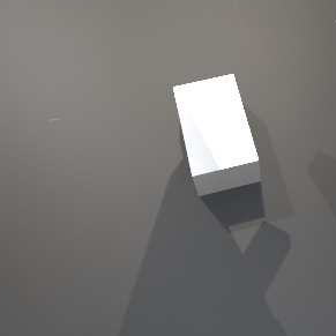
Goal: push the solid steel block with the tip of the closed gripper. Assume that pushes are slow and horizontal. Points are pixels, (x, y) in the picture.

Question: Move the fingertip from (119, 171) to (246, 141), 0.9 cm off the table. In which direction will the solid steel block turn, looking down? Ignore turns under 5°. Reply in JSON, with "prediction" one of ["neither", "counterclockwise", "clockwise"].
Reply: {"prediction": "counterclockwise"}
